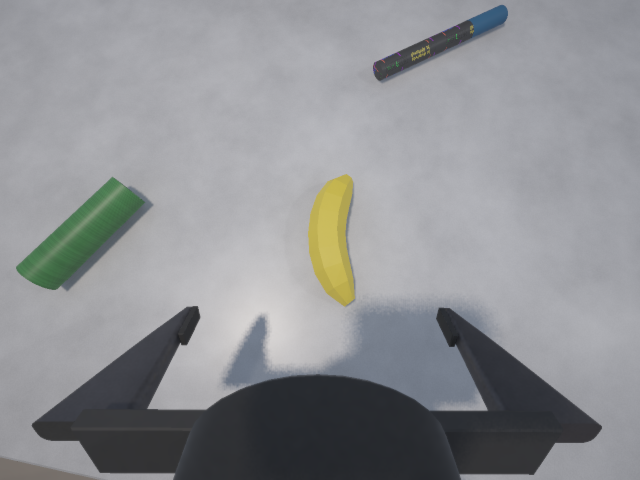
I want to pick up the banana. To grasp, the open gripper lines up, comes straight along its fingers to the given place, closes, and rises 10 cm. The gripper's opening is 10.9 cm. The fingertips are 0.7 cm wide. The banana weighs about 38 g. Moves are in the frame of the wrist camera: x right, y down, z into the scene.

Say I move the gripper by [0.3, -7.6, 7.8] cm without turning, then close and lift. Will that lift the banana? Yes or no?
No

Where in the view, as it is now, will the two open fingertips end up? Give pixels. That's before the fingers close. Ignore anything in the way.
[246, 179] and [398, 180]
